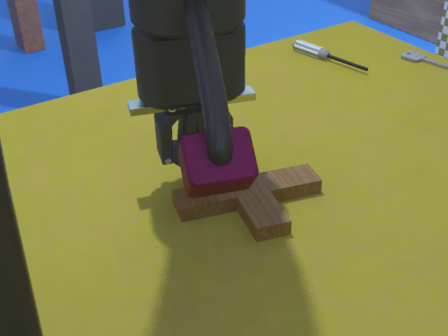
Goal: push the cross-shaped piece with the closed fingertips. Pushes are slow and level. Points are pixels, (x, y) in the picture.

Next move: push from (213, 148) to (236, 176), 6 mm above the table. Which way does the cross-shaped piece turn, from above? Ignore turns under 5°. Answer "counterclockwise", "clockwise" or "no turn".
no turn
